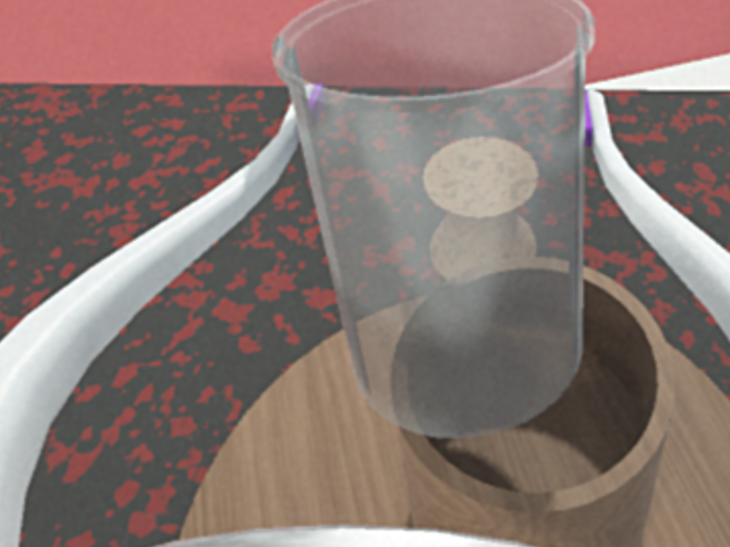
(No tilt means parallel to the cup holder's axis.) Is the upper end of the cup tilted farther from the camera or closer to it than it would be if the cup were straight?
farther
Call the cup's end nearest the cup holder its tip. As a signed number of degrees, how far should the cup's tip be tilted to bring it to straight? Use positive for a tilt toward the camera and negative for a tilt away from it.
-11°
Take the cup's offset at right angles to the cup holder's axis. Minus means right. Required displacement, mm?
-14.2 mm
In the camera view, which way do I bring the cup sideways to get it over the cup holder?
To the right
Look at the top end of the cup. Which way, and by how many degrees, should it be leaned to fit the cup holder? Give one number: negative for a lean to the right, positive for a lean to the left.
-3°
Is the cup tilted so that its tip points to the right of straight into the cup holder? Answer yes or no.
yes
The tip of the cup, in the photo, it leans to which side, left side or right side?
right
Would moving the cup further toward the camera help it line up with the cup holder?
Yes
